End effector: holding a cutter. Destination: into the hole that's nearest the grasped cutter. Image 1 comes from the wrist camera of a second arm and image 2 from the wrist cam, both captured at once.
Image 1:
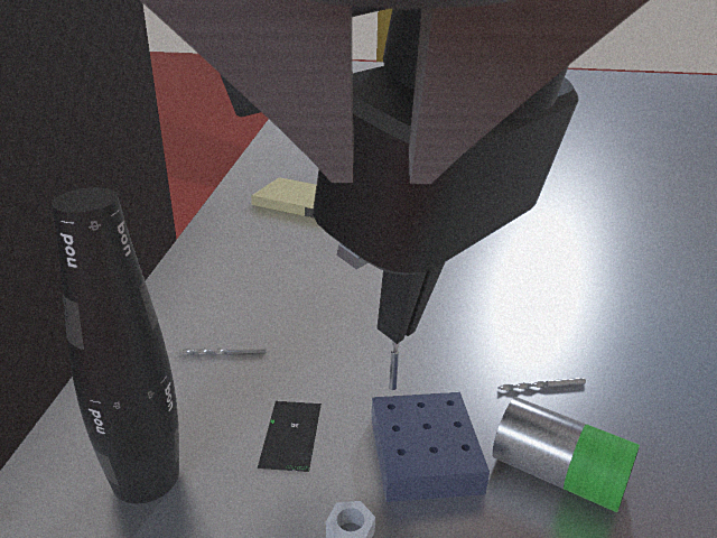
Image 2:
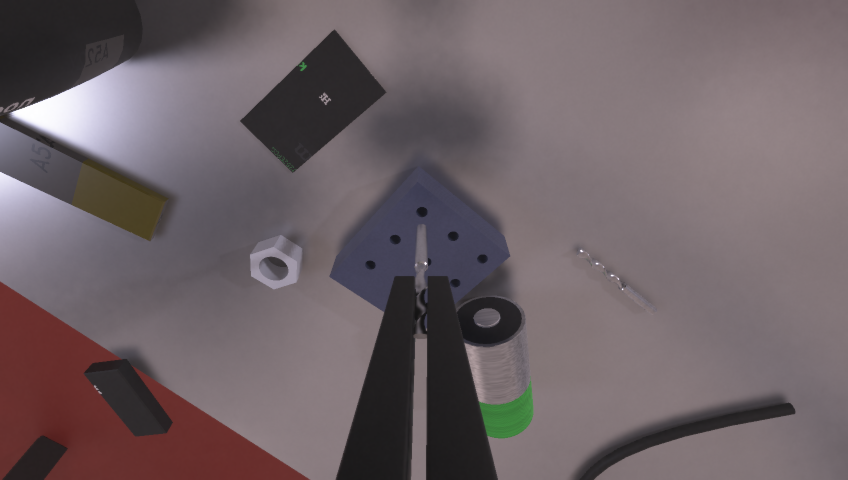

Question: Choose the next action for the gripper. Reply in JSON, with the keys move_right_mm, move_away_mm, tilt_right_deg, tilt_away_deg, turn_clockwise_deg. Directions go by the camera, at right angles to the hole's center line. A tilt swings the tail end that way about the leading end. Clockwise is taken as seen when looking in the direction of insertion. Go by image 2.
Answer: {"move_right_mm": -0.1, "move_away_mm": 0.0, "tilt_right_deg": -1, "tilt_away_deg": 0, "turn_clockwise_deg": 0}
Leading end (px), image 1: (392, 388)
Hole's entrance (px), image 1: (391, 406)
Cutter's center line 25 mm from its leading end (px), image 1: (395, 349)
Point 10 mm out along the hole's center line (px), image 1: (392, 392)
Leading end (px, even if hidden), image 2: (421, 228)
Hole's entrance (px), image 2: (421, 212)
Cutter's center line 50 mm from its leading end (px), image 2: (420, 326)
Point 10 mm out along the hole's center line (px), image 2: (421, 225)
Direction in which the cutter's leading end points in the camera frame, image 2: [-0.01, -0.51, 0.86]
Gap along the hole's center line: 12.6 mm
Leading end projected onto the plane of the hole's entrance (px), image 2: (422, 212)
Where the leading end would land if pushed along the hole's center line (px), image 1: (391, 406)
